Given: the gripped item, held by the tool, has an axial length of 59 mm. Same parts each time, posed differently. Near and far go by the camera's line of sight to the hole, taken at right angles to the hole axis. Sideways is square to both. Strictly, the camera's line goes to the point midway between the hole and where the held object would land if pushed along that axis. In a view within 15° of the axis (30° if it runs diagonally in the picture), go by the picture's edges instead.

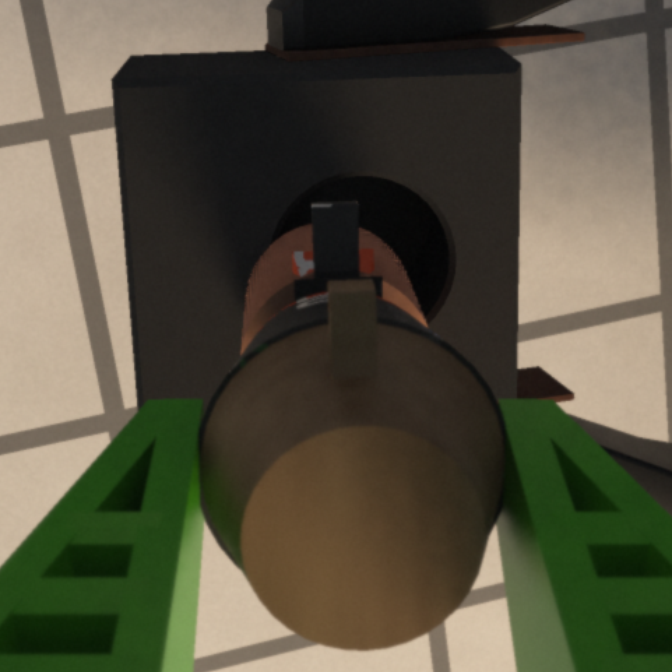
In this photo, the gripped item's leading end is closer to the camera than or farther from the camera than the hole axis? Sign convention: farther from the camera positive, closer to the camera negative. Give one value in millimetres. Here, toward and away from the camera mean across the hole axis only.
+3

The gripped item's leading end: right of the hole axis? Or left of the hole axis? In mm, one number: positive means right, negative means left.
-4

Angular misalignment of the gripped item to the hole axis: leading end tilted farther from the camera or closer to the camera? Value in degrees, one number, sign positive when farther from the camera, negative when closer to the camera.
+2.5

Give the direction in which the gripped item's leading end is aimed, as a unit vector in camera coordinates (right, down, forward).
[-0.02, -0.26, 0.97]

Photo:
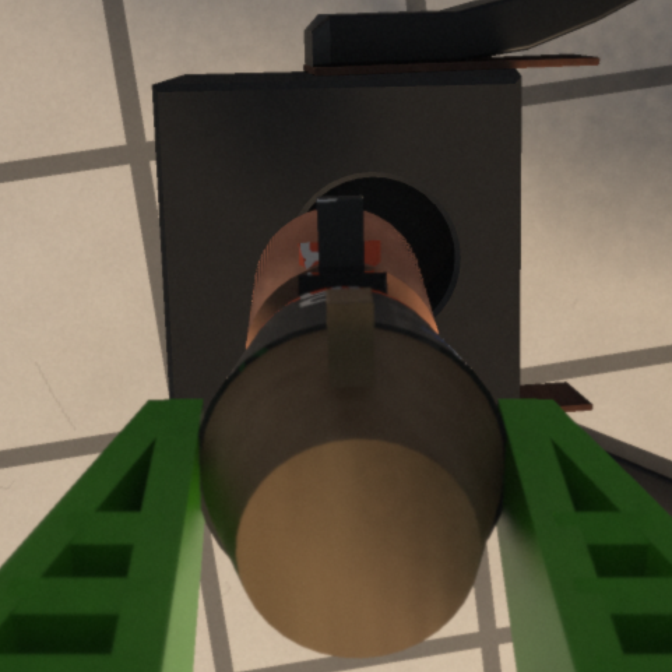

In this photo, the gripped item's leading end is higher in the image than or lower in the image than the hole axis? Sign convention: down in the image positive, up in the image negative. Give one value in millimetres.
+1

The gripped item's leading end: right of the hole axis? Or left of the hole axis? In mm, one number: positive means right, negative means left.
-3

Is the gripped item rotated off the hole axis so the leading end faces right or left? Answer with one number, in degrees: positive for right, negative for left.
-6.2

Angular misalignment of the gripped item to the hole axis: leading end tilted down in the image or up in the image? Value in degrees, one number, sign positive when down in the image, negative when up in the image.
-4.4

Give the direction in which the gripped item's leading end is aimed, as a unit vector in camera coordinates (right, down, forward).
[0.00, -0.30, 0.95]

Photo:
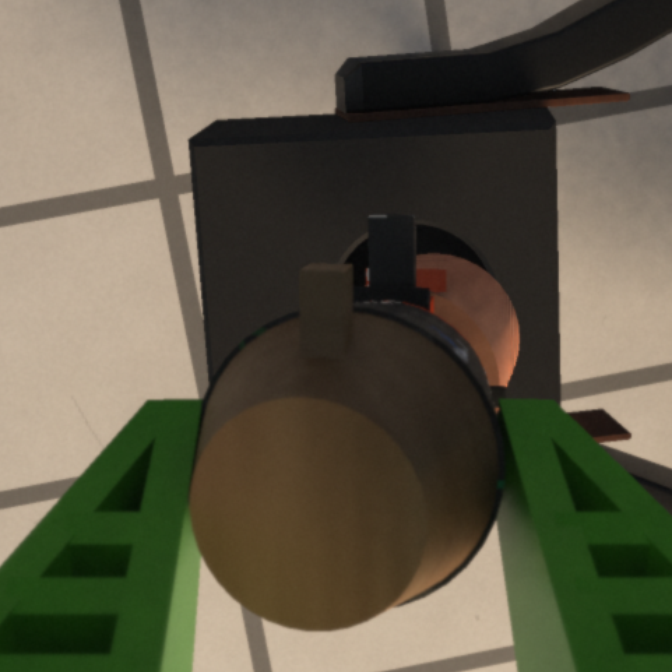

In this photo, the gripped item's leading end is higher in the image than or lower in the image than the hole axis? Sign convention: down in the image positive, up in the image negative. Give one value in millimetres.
0

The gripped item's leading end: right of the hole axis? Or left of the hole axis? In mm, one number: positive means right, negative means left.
+3

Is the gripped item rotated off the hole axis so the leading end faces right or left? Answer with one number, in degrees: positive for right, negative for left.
+7.9

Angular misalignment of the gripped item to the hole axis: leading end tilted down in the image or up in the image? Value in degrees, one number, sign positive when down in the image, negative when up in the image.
+4.1

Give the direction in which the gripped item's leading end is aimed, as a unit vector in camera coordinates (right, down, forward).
[0.24, -0.17, 0.96]

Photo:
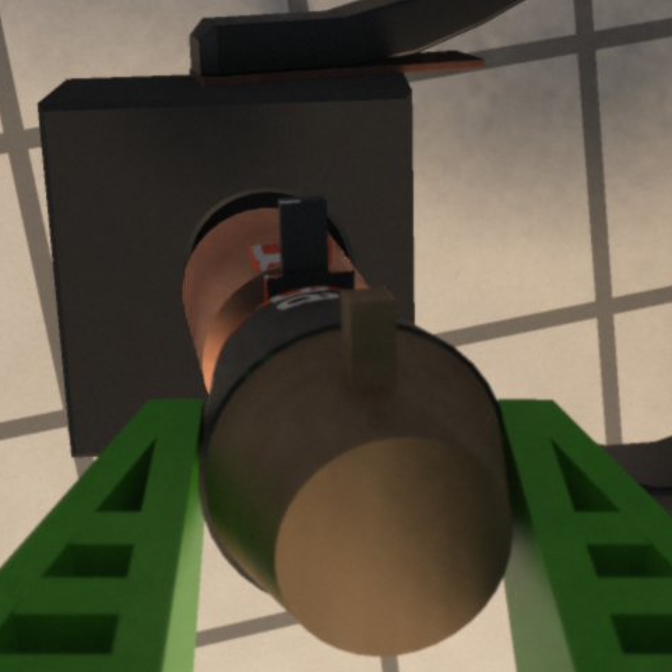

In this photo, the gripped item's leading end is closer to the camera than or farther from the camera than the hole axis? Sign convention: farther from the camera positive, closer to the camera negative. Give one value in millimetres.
-2

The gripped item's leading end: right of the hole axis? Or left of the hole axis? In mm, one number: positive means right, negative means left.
0

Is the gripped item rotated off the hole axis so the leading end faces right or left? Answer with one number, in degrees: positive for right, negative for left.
-10.0

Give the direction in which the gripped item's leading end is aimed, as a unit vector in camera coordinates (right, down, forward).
[-0.17, -0.29, 0.94]

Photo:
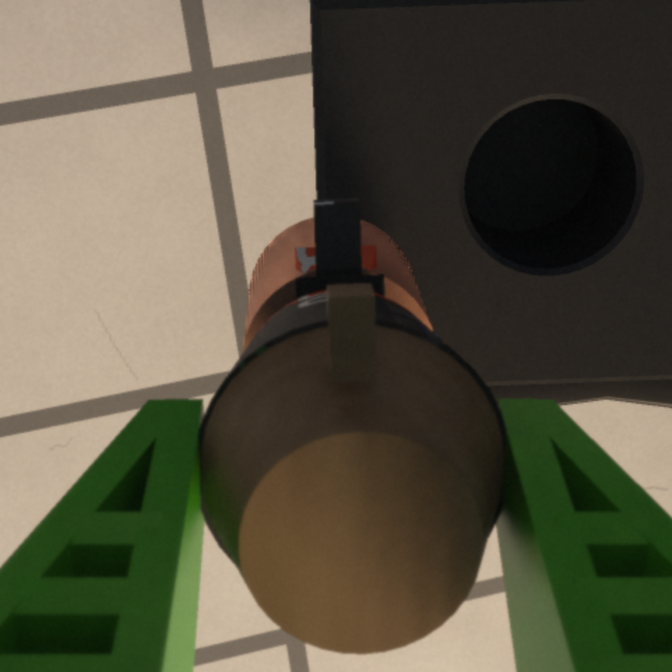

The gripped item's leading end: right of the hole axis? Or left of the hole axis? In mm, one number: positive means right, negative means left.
-27

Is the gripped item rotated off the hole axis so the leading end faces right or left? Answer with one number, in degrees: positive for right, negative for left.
0.0

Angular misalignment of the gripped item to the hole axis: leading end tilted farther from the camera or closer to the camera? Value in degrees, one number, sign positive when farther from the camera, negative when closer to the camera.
0.0

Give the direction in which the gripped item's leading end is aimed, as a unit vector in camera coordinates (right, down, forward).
[-0.01, -0.28, 0.96]

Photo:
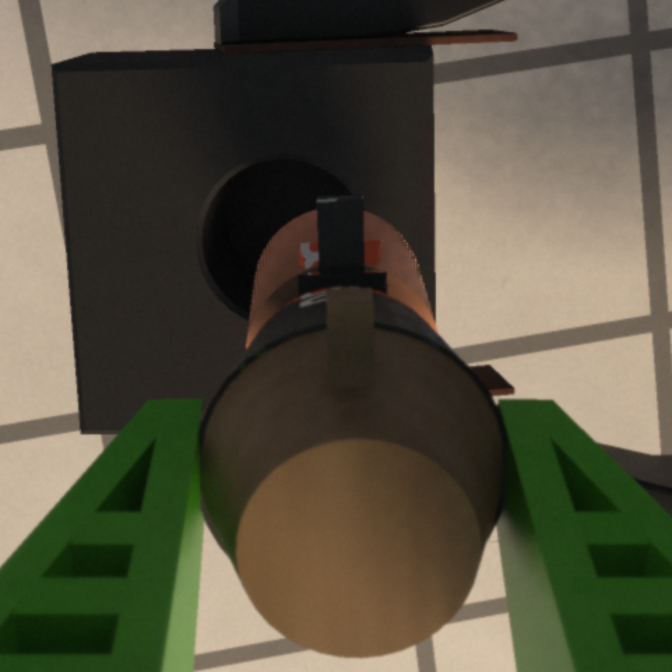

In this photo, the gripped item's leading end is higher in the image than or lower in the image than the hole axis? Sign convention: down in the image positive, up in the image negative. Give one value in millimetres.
+3

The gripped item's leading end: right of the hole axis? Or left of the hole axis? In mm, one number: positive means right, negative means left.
+7

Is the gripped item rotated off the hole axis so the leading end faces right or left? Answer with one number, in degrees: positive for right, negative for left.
-4.3

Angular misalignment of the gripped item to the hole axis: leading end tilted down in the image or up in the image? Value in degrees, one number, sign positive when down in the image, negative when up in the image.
-3.1

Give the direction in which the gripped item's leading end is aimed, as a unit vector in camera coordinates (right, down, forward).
[0.00, -0.30, 0.95]

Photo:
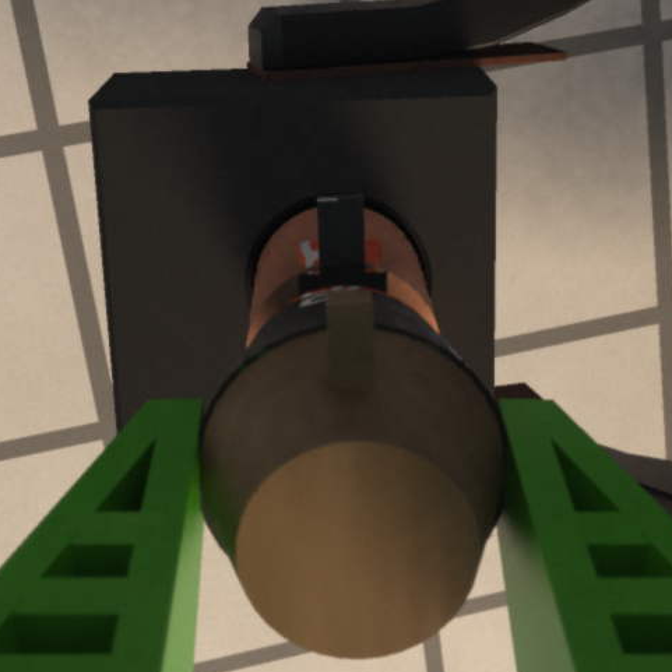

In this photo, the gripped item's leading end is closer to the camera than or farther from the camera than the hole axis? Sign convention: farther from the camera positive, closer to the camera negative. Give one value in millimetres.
0

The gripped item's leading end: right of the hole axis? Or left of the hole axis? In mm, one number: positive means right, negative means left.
0

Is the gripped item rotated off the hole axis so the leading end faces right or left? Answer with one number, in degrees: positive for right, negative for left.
+0.1

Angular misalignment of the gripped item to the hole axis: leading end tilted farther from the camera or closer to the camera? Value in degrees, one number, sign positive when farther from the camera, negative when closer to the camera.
0.0

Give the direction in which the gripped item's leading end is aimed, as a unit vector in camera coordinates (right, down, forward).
[0.00, -0.31, 0.95]

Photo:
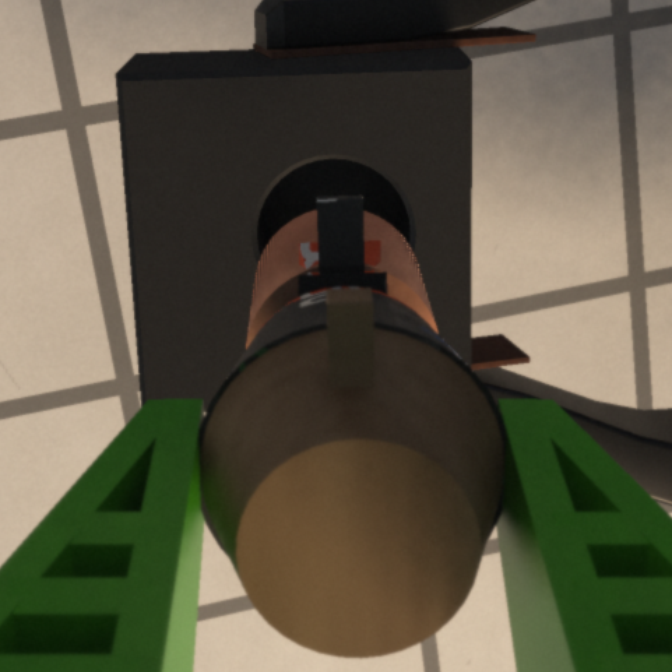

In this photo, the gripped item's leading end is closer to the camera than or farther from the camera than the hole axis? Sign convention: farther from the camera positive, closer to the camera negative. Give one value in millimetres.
0

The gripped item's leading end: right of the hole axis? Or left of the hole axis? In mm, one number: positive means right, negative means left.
0

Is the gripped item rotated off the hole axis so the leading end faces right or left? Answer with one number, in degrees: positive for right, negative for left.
0.0

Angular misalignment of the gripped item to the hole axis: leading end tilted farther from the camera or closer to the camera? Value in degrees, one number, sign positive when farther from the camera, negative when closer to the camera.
0.0

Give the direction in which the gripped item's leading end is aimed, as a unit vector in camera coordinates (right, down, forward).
[0.00, -0.30, 0.95]
